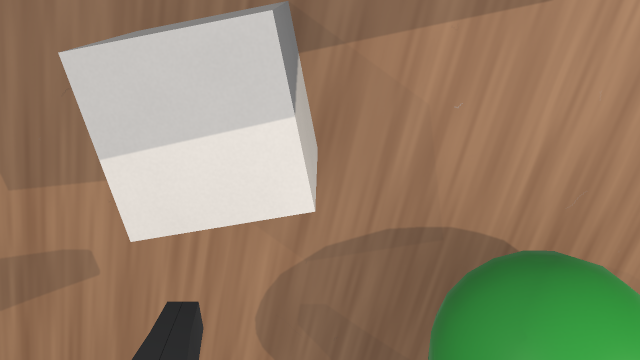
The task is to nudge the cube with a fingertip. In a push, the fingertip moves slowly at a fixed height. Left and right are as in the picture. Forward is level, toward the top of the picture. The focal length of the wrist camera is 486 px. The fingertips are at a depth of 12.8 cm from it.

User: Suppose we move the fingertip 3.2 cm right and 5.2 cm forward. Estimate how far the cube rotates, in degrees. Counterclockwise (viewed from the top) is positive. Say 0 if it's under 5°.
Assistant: 37

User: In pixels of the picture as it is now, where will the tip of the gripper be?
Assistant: (307, 121)

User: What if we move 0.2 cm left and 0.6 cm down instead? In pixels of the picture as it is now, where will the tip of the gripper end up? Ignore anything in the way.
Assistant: (184, 297)
